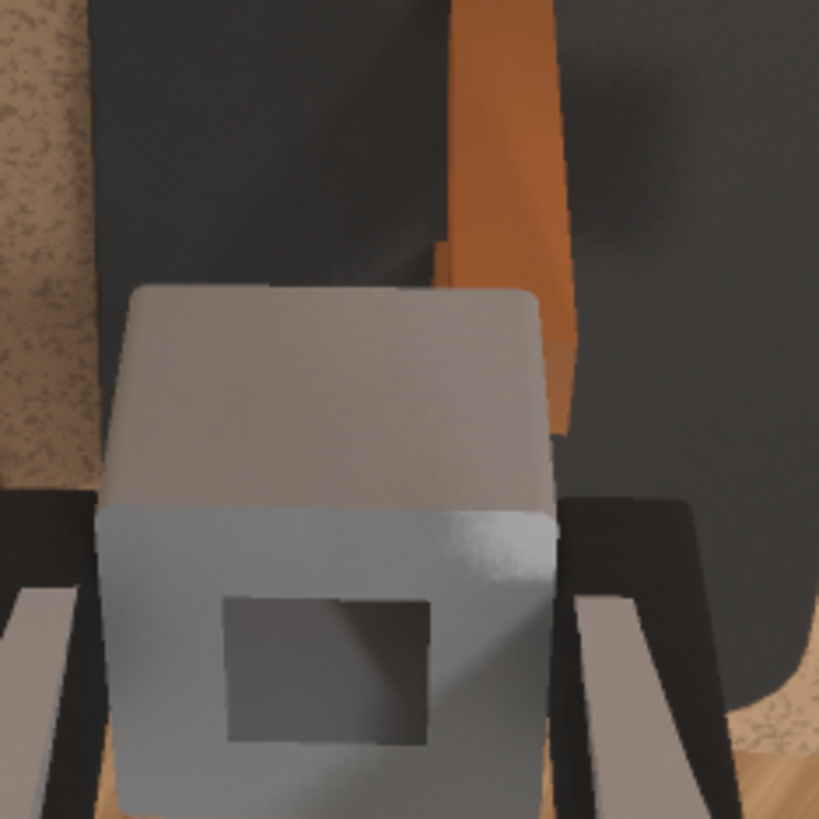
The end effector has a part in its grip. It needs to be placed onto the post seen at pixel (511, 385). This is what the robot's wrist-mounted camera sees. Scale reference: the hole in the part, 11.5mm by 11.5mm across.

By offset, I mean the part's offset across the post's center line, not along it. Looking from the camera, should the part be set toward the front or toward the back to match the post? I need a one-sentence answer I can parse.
It should be set toward the back.
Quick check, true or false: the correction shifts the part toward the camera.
False
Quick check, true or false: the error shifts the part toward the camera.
True
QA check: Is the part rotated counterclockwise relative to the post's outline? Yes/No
Yes
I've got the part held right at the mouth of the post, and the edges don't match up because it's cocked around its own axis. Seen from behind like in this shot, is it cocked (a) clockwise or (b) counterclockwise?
b
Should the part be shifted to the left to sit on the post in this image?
No
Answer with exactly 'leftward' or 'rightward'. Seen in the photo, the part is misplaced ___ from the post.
leftward
